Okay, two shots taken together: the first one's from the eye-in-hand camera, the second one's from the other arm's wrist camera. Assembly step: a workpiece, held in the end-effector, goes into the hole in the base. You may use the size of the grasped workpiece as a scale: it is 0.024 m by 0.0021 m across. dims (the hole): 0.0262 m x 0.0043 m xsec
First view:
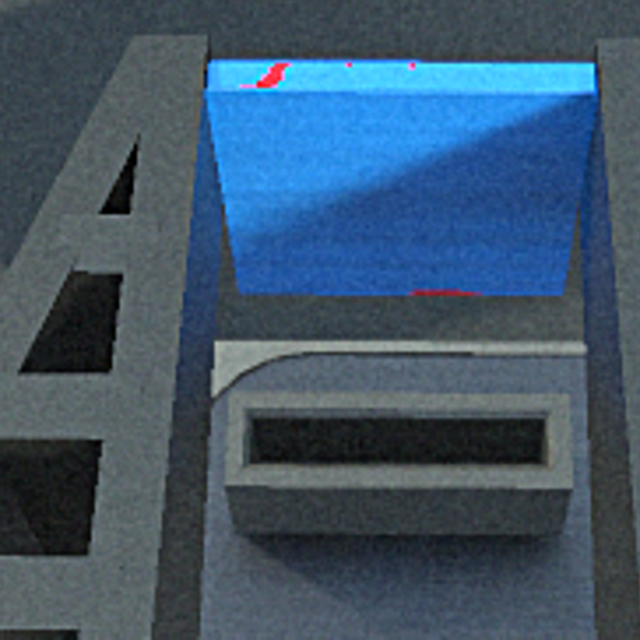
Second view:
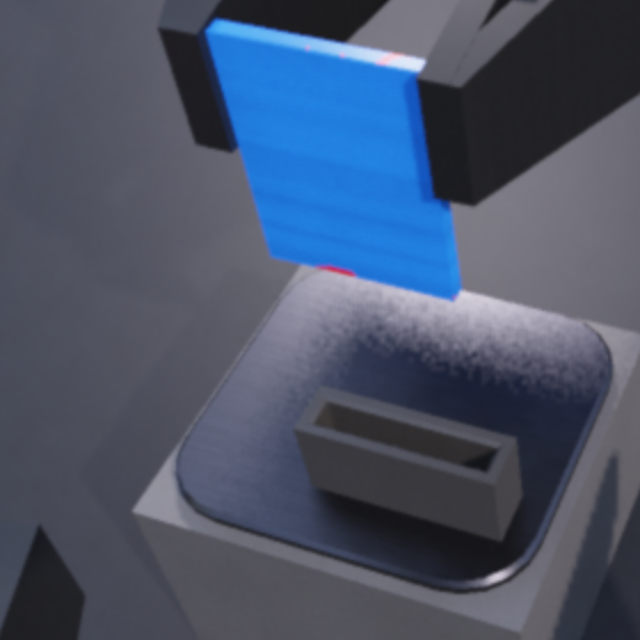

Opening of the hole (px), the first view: [399, 439]
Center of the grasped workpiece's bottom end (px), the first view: [400, 282]
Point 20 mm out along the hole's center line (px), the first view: [399, 355]
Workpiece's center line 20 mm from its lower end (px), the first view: [401, 163]
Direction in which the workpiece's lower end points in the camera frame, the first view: [0.00, 0.59, 0.81]
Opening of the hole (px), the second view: [403, 433]
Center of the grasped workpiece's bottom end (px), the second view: [365, 274]
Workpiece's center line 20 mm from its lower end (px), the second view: [336, 140]
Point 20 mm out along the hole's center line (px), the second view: [383, 336]
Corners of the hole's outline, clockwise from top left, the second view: [326, 398], [497, 445], [485, 469], [312, 421]
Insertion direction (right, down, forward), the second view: [0.04, 0.64, 0.77]
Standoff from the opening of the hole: 32.0 mm
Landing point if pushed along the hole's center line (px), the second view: [400, 438]
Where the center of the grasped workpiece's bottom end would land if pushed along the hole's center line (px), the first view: [399, 427]
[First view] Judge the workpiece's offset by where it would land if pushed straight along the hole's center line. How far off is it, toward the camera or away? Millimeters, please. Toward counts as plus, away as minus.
-1.0 mm
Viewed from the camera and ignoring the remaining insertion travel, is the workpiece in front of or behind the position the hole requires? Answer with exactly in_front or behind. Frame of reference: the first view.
behind
